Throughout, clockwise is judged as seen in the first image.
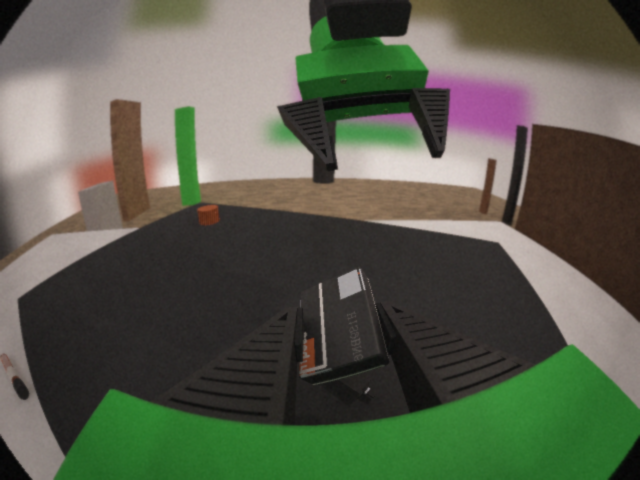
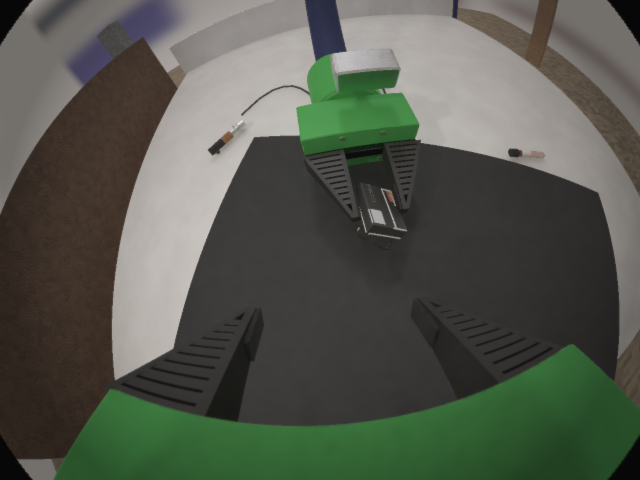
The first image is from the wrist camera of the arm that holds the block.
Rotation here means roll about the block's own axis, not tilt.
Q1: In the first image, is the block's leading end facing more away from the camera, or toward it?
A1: away

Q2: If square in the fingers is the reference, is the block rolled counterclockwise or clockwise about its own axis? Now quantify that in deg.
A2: counterclockwise, 30 degrees

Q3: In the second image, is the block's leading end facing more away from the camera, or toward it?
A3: toward
